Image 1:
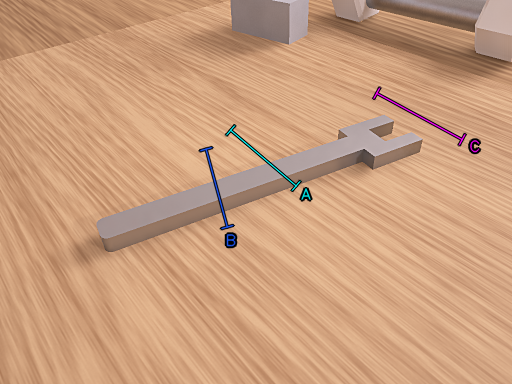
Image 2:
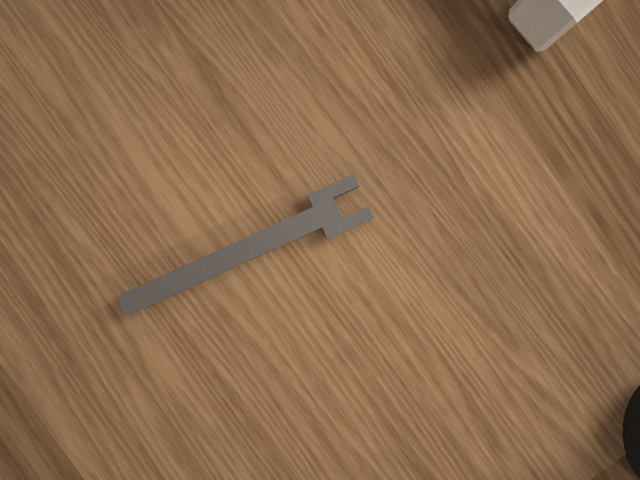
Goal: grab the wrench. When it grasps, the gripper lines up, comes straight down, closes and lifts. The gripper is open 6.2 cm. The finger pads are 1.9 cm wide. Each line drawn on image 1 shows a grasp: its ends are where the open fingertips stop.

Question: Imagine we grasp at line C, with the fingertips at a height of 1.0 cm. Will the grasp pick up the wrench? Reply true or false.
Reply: false

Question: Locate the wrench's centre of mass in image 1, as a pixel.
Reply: (284, 173)
